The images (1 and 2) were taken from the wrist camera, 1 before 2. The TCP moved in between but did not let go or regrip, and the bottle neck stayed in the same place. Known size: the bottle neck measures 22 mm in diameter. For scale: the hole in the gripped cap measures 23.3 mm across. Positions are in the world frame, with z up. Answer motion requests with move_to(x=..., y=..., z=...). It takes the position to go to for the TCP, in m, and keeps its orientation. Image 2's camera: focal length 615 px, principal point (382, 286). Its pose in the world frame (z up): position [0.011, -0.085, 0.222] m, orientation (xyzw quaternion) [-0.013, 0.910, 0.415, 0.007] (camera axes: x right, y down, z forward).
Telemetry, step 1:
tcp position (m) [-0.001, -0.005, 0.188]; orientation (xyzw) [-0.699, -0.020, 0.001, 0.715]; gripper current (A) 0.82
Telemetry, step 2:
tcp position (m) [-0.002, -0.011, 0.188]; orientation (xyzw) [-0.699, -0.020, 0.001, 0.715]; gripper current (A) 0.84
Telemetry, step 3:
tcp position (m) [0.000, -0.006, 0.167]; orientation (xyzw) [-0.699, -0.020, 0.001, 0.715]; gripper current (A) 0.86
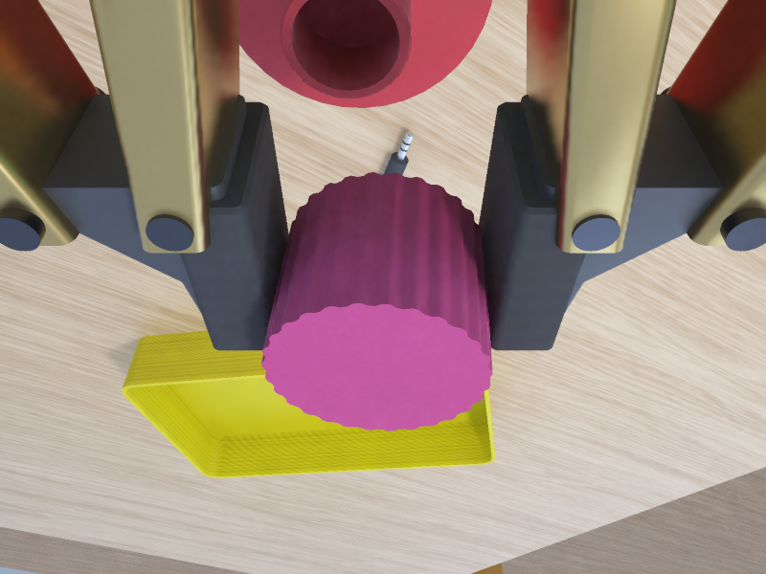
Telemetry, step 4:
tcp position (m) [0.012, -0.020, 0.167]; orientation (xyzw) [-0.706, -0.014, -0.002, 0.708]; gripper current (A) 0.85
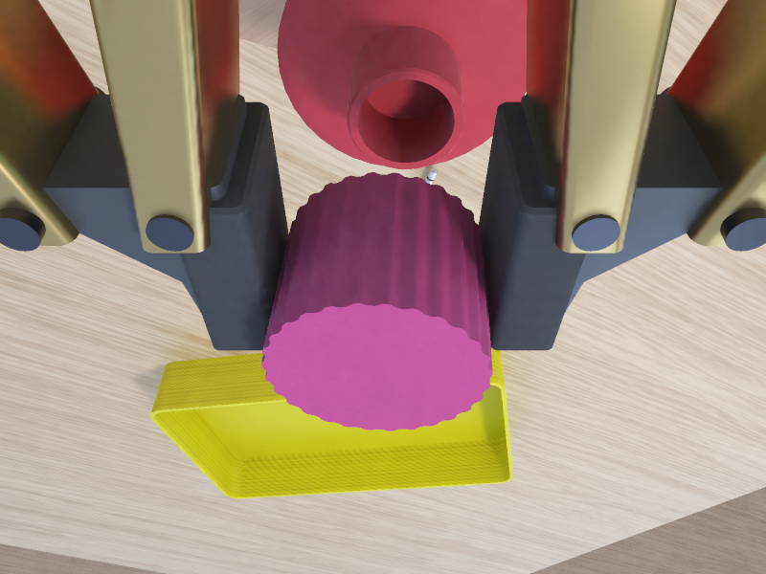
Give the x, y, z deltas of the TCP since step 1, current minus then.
[0.013, -0.015, -0.021]
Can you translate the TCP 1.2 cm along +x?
move_to(x=0.024, y=-0.020, z=0.167)
